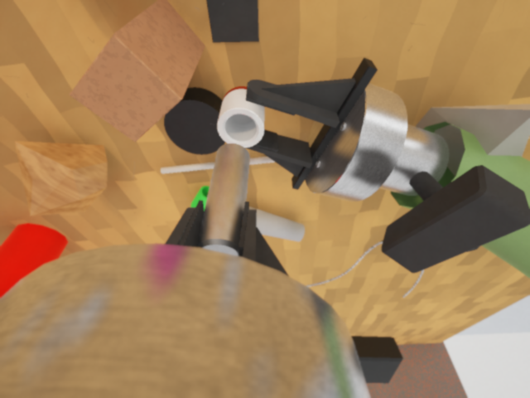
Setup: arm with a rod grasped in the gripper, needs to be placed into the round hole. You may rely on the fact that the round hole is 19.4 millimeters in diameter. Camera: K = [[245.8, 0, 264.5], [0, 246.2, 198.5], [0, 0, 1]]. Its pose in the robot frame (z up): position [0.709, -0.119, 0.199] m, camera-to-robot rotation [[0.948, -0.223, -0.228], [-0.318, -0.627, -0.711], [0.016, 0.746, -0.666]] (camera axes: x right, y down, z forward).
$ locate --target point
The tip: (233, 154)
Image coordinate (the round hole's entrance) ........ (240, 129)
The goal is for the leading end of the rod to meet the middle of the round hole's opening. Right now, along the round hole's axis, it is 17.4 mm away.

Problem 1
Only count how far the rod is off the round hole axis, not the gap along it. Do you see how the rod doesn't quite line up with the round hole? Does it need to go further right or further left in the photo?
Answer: It needs to go further right.

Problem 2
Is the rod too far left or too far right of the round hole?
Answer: left

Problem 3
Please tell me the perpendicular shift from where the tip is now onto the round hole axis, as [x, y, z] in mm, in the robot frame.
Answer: [4.4, 3.6, 0.3]

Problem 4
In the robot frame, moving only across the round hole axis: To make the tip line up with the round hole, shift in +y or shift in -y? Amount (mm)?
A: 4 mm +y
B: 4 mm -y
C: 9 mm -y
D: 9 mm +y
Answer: A

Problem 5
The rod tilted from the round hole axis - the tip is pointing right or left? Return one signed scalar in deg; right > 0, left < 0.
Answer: 0

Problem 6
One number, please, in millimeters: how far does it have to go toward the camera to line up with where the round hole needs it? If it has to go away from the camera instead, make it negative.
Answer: +5 mm

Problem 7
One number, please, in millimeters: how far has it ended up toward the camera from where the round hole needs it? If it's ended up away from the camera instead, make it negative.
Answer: -5 mm

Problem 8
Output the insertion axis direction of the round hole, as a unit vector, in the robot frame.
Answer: [0.04, 0.03, -1.00]

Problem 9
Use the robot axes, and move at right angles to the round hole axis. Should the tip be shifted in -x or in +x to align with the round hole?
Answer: +x

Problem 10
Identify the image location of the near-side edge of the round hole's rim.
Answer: (242, 115)

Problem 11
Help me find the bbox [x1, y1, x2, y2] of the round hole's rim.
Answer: [224, 115, 256, 142]

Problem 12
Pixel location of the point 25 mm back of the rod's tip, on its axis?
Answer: (228, 187)

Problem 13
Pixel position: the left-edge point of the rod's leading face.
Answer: (220, 152)

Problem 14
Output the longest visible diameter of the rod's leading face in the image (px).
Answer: 27

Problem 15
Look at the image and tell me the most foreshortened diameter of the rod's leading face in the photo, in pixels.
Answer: 21

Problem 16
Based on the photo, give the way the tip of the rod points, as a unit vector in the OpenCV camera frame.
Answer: [0.02, -0.77, 0.63]

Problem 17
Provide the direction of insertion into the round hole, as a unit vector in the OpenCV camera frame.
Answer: [0.02, -0.77, 0.63]

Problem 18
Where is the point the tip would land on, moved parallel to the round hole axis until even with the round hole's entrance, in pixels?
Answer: (236, 136)

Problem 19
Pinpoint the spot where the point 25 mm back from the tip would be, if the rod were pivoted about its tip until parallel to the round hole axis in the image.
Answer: (228, 187)
